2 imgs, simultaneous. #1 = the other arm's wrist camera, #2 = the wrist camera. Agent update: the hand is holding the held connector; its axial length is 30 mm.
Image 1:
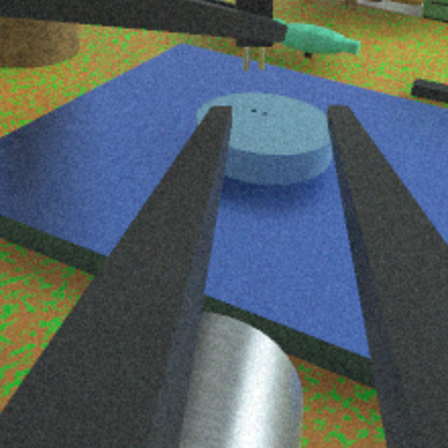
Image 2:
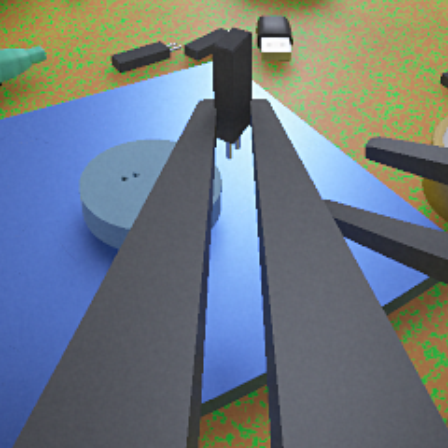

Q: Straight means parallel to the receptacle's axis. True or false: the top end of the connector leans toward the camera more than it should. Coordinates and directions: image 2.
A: True
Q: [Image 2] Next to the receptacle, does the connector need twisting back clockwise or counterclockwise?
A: clockwise
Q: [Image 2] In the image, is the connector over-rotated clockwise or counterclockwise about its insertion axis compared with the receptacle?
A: counterclockwise
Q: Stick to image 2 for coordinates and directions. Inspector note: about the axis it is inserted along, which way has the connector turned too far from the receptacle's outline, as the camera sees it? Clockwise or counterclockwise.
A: counterclockwise
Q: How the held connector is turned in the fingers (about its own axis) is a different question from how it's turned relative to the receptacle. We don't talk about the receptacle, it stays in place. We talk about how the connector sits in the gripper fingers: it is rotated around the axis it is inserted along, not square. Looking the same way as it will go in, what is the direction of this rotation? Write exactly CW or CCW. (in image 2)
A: CW
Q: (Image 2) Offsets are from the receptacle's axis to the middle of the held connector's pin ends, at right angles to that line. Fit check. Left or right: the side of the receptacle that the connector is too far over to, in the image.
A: Right
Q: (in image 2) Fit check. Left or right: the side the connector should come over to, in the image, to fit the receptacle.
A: Left
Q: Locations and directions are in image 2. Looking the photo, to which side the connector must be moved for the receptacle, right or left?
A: Left
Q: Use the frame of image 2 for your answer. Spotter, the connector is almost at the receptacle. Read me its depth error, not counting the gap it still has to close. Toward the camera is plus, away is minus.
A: +25 mm
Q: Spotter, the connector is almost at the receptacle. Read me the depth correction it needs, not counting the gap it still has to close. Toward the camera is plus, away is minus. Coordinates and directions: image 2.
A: -25 mm
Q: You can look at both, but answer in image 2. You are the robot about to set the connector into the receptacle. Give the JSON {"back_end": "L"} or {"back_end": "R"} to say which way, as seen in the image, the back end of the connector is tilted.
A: {"back_end": "L"}
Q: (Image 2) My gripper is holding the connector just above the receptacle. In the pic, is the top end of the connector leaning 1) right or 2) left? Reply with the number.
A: 2
